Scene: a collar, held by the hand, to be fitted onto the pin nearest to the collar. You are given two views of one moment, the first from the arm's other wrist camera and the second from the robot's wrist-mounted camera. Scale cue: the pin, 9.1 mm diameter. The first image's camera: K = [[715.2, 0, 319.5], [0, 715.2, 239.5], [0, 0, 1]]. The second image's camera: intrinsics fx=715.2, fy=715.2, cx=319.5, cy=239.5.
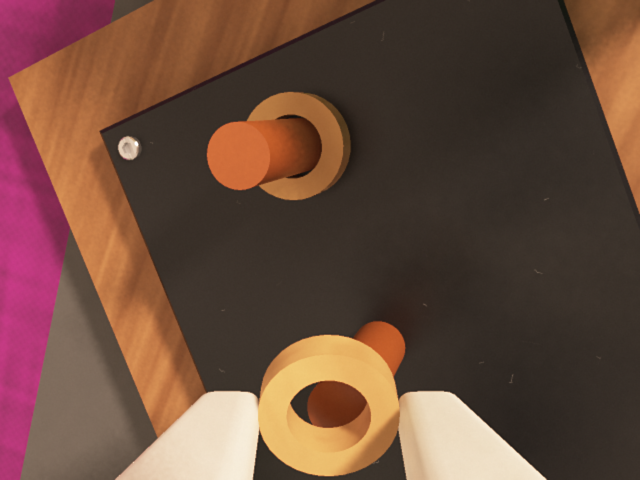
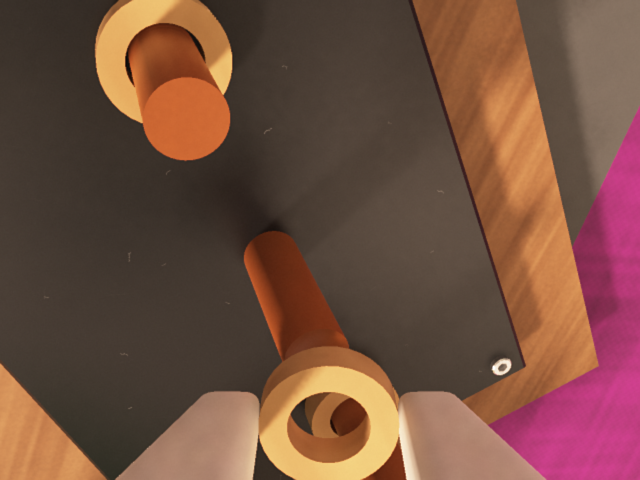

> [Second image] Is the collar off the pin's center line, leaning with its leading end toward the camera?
no
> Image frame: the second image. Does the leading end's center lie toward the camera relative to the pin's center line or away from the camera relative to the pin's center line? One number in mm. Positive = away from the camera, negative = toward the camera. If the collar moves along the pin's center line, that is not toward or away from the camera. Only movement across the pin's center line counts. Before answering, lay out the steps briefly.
The second image: leading end at [328, 404], pin at [317, 356]
The first image: leading end at [328, 394], pin at [338, 410]
Let g be the gap along the axis, d the offset away from the second image's camera, and s the offset to the right in the second image
s ≈ -1.2 mm
In the second image it looks 6.3 mm out along the axis: 0.66 g + 0.75 d + 0.01 s = 6.3
In the first image it looks -1.0 mm out along the axis: 0.47 g - 0.59 d + 0.65 s = -1.0
Solving: g = 4.8 mm, d = 4.2 mm
=> +4.2
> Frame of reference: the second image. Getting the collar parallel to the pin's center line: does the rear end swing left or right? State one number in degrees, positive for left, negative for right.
-12
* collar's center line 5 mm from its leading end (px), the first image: [328, 416]
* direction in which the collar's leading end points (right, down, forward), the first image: [0.00, -0.34, 0.94]
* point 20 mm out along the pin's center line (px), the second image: [366, 466]
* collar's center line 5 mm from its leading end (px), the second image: [328, 426]
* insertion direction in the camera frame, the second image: [-0.28, -0.47, 0.84]
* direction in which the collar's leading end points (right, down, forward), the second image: [0.00, -0.34, 0.94]
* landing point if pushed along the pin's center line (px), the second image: [318, 381]
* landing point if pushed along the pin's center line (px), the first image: [337, 380]
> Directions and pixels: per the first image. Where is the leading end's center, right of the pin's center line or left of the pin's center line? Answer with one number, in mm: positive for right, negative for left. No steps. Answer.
-0.2
